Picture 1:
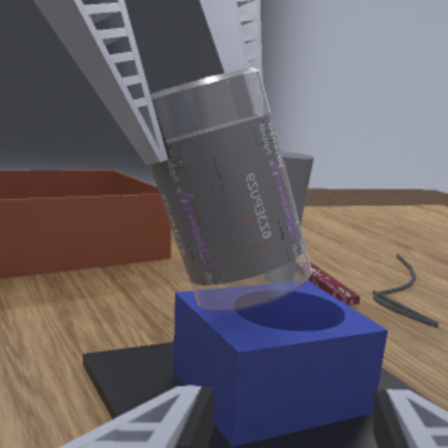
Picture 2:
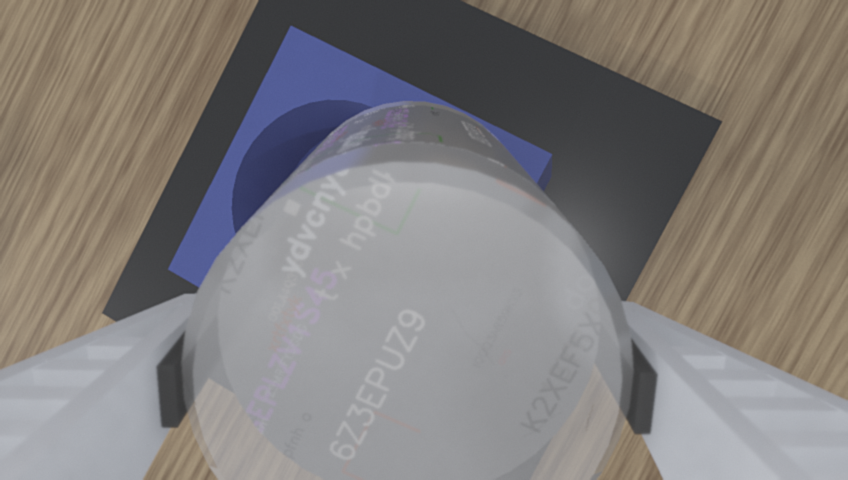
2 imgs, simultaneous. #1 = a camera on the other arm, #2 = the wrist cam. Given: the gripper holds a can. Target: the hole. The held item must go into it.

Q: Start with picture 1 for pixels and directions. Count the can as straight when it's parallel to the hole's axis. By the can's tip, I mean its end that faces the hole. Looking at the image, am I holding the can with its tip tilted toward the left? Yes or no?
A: No

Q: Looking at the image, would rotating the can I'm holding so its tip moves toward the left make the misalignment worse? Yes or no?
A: No

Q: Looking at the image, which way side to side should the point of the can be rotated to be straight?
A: Left

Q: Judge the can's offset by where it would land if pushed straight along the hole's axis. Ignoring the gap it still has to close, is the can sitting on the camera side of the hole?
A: Yes

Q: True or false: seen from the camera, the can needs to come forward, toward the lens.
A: False

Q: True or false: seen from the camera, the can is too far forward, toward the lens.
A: True

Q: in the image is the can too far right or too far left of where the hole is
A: too far left

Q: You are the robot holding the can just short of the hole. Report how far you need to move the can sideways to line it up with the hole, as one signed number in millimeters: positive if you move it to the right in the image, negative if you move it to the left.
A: +17.9 mm

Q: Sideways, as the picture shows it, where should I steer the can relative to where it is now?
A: Further right
